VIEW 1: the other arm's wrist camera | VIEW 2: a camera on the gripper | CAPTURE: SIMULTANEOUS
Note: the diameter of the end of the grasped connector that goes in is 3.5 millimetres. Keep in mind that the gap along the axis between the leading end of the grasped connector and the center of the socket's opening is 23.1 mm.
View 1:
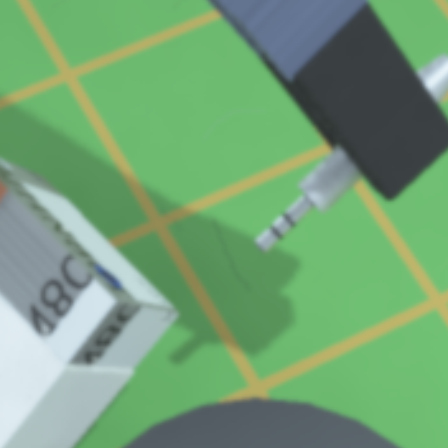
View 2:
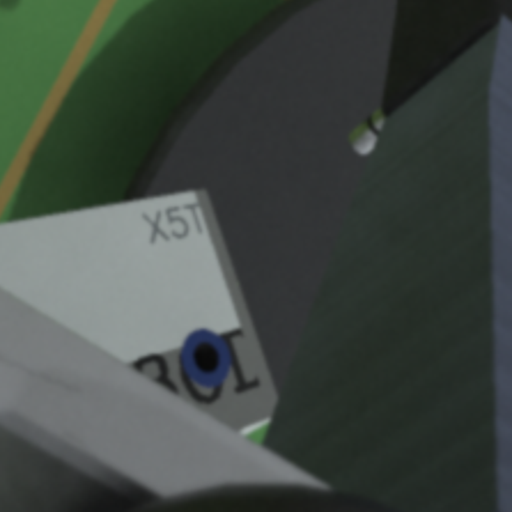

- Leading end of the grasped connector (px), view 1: x=259, y=248
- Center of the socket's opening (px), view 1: x=108, y=276
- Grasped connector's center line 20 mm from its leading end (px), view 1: x=333, y=178
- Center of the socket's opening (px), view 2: x=206, y=357
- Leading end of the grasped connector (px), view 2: x=356, y=145
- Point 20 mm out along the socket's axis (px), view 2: x=303, y=295
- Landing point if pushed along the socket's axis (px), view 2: x=252, y=218
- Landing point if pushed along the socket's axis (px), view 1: x=189, y=331

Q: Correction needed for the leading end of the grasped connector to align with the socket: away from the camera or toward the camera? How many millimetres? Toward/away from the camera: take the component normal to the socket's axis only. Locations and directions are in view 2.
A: Toward, 19.2 mm

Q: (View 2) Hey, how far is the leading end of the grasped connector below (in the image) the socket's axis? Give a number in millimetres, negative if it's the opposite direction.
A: -11.9

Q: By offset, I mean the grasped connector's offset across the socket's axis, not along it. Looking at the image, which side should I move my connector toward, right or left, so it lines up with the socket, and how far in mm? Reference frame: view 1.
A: Left, 20.5 mm

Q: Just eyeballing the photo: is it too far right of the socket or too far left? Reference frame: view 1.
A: It's too far right.

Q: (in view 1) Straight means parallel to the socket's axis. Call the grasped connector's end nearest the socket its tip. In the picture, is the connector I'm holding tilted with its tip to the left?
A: Yes

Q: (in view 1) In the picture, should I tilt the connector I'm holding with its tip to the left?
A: No
